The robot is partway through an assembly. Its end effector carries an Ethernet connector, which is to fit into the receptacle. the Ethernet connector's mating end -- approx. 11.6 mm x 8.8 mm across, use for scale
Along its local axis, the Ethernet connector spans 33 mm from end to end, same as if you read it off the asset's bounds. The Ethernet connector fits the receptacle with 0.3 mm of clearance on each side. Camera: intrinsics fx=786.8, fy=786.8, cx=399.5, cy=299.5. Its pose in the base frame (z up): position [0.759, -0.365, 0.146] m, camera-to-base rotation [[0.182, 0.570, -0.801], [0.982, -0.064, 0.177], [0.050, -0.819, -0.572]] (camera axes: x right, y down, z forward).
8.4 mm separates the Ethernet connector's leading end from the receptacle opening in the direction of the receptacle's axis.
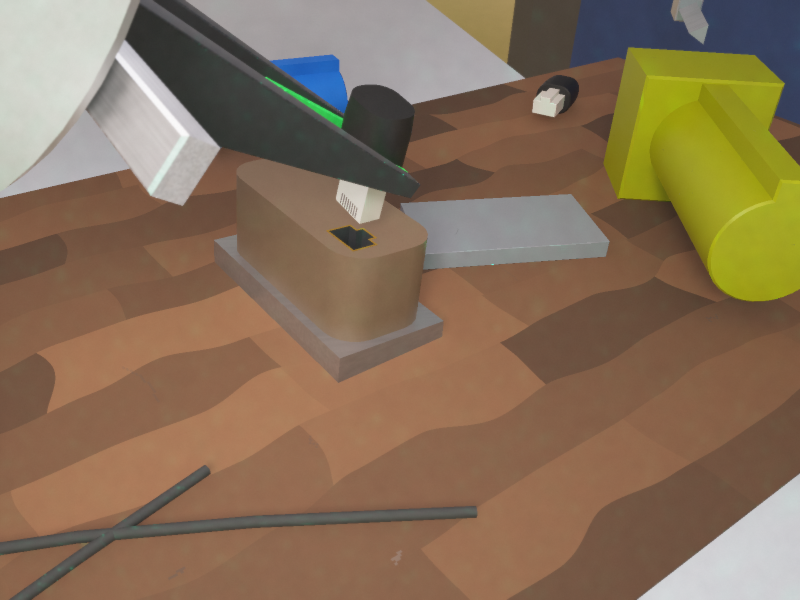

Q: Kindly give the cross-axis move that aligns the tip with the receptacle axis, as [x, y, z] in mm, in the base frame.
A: [0.5, -1.0, 0.1]
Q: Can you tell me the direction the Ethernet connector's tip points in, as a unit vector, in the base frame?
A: [-0.14, -0.16, -0.98]
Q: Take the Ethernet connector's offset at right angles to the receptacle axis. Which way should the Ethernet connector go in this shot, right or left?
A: It should go left.
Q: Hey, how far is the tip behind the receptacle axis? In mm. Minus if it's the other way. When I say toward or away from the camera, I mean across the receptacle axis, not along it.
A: +1
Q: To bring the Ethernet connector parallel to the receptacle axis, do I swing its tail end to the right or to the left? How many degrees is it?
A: left, 7°
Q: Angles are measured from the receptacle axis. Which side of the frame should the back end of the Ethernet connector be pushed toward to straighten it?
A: Left
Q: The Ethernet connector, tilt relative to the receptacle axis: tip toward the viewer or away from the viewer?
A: away
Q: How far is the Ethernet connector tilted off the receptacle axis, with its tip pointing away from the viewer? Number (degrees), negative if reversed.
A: +9
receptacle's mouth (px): [351, 237]
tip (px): [357, 209]
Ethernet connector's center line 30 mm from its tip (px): [380, 112]
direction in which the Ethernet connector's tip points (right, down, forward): [-0.23, 0.73, 0.64]
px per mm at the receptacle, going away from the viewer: 1.7
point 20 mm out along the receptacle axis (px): [357, 170]
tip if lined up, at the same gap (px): [353, 210]
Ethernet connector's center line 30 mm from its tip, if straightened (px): [366, 102]
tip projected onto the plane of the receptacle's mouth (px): [354, 236]
